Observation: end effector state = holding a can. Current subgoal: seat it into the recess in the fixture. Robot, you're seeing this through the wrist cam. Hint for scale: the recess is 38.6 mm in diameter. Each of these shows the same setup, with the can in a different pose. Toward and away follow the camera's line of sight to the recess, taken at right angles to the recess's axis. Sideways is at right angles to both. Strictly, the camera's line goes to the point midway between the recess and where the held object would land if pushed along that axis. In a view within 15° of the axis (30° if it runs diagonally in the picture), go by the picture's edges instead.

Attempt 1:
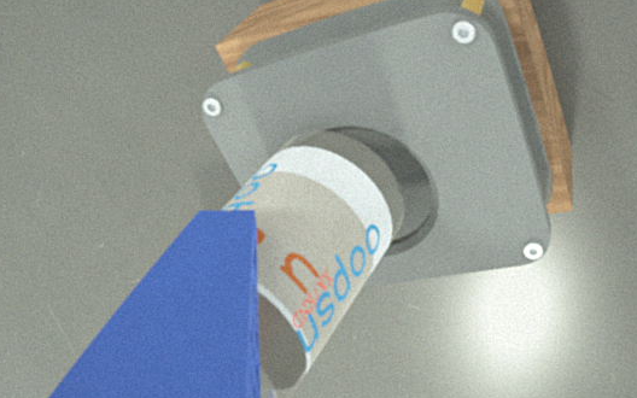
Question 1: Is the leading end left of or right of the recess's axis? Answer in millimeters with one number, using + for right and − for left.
-5
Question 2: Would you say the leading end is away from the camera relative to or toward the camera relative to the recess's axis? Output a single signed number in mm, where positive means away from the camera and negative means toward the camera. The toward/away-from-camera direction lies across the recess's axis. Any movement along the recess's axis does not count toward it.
-2
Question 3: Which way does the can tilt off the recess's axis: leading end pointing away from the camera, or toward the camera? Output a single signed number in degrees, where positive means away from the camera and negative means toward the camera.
-6.0

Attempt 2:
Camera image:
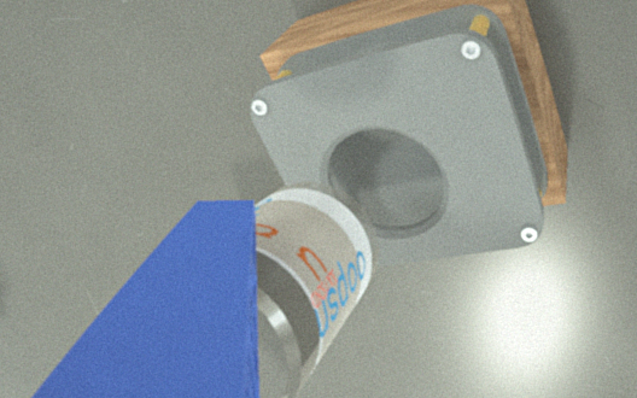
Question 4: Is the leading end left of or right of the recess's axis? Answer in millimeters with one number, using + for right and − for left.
-10
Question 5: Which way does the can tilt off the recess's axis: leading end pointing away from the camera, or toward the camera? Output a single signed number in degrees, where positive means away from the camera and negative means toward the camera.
17.7

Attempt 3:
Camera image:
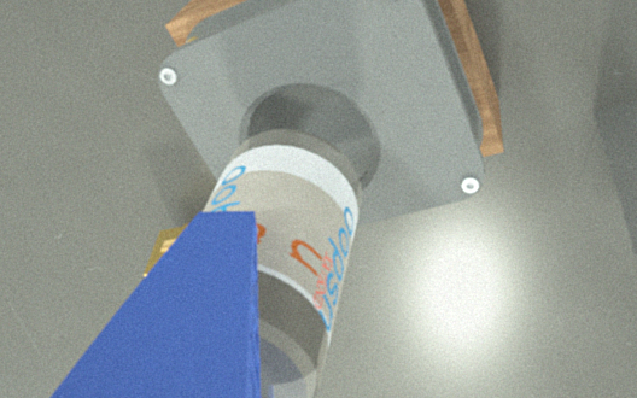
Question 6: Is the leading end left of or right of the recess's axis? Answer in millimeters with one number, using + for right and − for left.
0
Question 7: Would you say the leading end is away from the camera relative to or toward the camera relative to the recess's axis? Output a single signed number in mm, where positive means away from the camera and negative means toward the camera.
0
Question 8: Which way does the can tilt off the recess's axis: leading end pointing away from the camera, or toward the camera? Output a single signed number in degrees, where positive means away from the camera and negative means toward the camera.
0.0

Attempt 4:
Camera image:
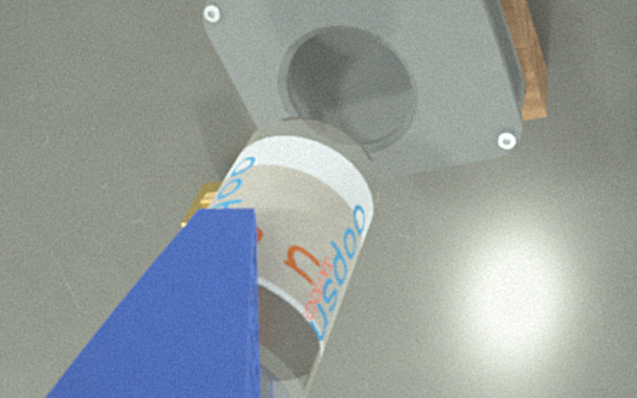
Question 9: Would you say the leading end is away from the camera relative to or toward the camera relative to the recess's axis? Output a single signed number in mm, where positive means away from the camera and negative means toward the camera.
7
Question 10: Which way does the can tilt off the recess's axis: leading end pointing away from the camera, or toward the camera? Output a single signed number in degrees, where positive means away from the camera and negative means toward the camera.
-5.5

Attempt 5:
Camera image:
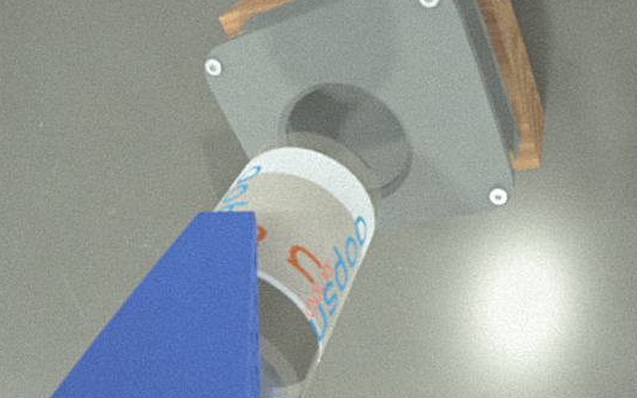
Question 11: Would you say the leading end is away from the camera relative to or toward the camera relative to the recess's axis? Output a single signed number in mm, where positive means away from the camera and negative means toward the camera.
-2
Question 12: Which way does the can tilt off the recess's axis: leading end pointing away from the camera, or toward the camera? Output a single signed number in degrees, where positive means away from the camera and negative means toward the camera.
0.0

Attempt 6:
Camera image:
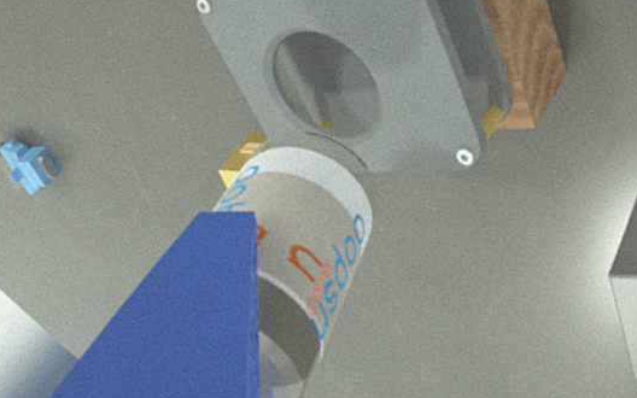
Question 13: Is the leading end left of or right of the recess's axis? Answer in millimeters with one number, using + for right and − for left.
18
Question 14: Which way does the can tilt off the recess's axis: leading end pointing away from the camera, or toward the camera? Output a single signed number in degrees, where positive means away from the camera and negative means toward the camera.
16.3
